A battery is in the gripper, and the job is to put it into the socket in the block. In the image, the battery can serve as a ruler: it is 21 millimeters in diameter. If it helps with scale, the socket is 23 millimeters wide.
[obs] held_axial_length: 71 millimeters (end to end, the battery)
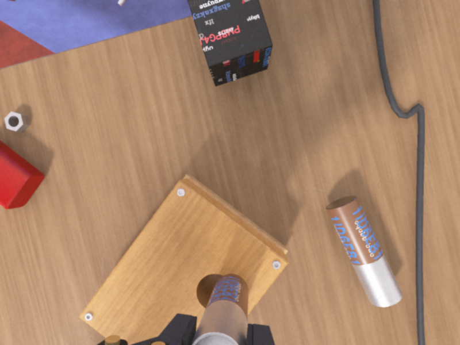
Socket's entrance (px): (215, 292)
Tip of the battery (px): (231, 291)
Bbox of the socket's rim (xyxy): [196, 273, 233, 311]
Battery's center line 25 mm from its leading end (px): (227, 308)
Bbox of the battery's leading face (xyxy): [214, 273, 248, 309]
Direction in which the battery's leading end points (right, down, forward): [0.09, 0.06, 0.99]
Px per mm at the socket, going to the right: 1.6
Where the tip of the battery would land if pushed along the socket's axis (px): (231, 290)
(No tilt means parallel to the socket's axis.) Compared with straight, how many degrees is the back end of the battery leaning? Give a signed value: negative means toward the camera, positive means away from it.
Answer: -4°
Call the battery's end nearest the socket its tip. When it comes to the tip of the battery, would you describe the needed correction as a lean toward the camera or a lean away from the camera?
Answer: Toward
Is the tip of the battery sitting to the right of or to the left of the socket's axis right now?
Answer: Right
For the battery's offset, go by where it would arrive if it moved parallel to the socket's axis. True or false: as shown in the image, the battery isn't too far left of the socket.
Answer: True
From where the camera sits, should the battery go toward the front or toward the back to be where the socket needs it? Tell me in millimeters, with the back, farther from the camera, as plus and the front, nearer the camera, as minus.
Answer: +3.1 mm
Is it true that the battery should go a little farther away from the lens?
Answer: Yes
